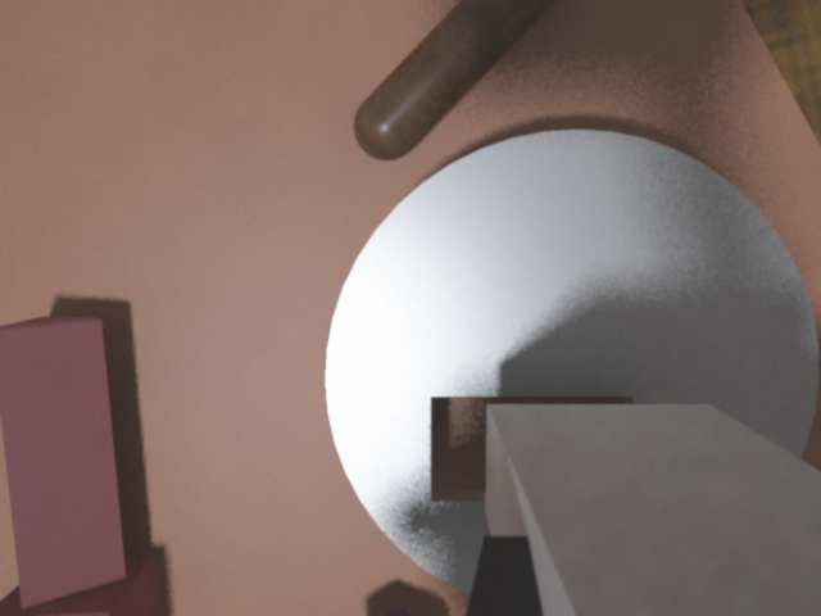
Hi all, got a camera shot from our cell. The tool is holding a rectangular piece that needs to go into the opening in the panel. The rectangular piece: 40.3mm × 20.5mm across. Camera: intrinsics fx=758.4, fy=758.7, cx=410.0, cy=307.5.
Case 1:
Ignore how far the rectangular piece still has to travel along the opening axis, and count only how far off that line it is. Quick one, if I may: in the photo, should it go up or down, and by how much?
Down, 4 mm
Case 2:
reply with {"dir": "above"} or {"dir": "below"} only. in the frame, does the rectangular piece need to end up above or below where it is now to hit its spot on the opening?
{"dir": "below"}
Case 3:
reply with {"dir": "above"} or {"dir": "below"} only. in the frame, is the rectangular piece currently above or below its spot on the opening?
{"dir": "above"}
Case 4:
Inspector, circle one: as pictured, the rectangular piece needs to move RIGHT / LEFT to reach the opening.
Left
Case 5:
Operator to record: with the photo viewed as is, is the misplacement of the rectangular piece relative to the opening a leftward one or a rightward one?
Rightward
